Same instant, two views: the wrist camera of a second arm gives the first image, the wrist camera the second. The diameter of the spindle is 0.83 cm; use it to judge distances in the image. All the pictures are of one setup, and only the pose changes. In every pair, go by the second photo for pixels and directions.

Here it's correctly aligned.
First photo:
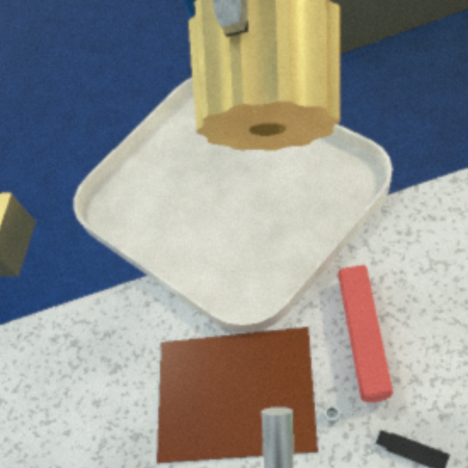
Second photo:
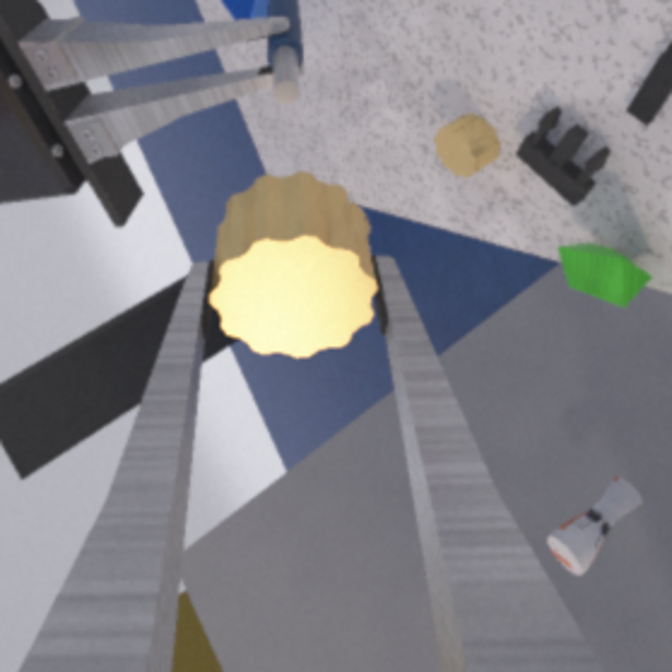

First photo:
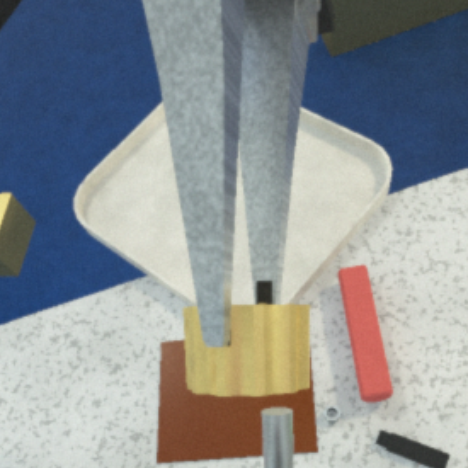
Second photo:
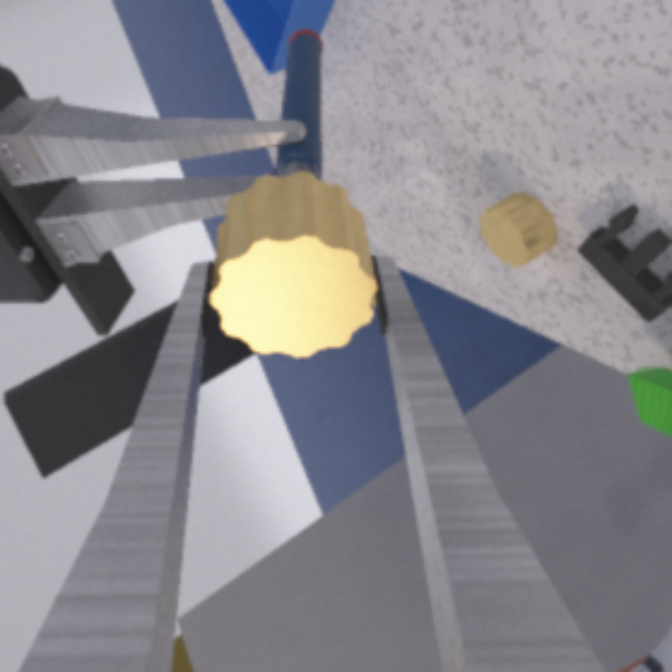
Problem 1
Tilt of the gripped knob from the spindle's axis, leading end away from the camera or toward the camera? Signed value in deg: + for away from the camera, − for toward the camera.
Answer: 0

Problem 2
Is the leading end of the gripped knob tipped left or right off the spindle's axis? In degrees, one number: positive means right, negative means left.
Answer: -4

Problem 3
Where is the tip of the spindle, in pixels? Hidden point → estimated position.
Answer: [294, 238]

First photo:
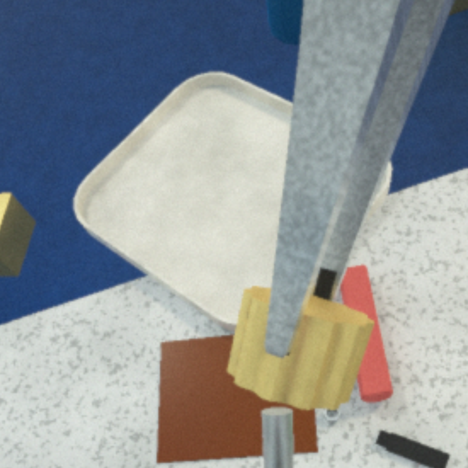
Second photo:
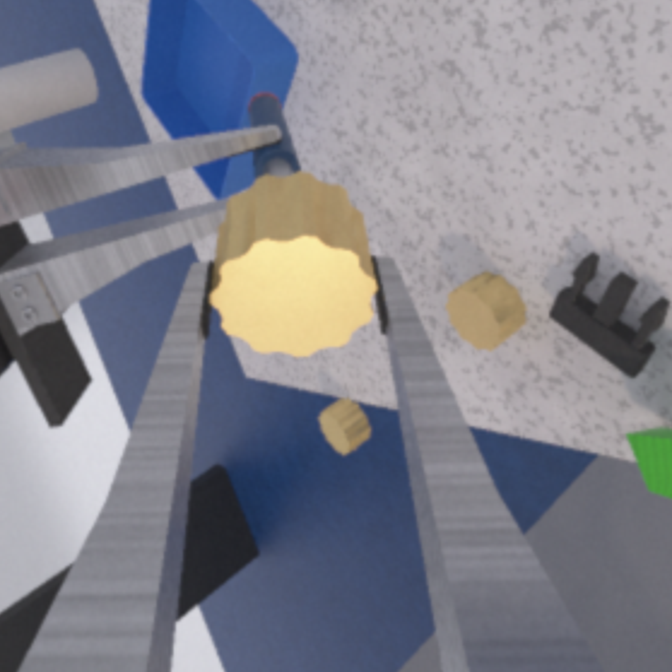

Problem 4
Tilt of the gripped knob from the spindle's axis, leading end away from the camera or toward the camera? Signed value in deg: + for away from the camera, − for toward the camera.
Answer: -17

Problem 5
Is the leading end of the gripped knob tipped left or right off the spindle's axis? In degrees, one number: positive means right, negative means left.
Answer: 6

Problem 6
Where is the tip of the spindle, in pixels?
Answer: [284, 206]
